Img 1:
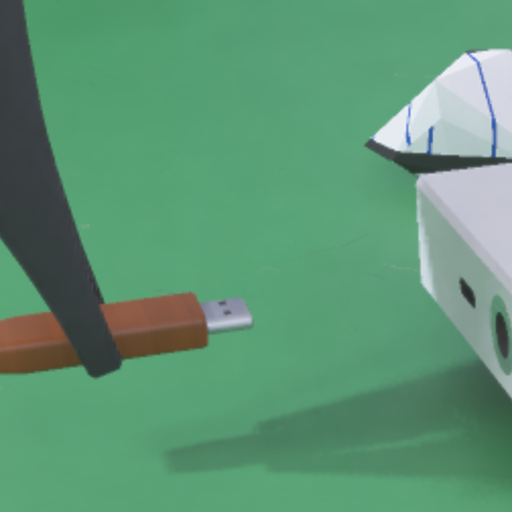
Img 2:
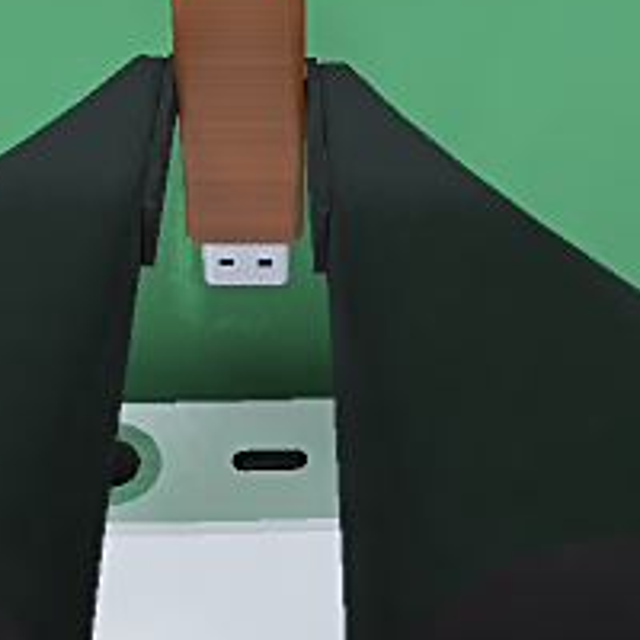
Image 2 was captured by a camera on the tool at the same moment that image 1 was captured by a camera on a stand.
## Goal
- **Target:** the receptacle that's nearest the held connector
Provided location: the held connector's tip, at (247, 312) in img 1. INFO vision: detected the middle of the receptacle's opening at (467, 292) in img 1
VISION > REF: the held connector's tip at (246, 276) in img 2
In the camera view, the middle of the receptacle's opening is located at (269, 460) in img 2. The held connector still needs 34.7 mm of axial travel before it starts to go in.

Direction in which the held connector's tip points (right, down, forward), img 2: [0.02, 0.77, 0.64]
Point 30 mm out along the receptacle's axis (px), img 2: (267, 288)
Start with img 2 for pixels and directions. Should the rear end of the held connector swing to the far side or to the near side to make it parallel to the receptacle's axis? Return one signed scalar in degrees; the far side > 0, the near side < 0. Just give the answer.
0
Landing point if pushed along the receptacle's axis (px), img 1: (470, 280)
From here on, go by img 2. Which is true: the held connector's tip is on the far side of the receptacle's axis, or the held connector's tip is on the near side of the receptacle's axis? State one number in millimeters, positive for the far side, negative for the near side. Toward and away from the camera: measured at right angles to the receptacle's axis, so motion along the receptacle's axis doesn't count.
-2.7
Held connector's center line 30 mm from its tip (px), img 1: (45, 341)
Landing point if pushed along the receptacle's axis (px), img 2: (253, 479)
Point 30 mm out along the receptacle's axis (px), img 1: (276, 320)
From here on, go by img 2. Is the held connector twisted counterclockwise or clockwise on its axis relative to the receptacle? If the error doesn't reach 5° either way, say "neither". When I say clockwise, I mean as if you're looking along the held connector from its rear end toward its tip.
neither
